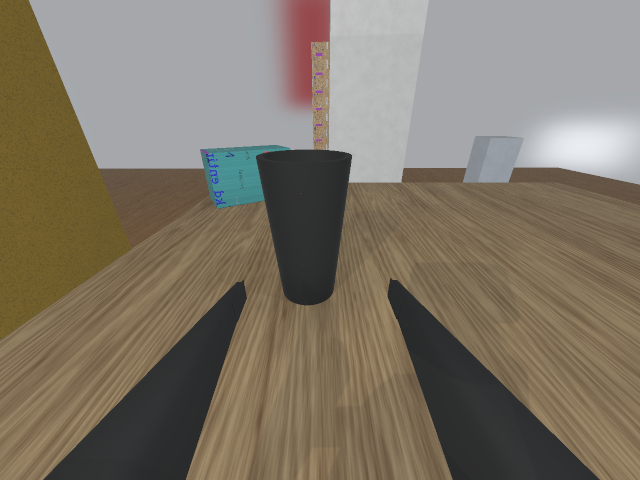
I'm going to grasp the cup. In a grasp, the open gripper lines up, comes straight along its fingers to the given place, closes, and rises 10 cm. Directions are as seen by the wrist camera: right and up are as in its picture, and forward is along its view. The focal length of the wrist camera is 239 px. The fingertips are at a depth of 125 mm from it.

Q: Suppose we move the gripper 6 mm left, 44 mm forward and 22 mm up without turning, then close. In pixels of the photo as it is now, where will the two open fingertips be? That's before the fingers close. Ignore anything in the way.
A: (256, 244) and (362, 243)

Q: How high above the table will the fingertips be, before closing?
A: 55 mm

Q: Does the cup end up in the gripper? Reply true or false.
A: false
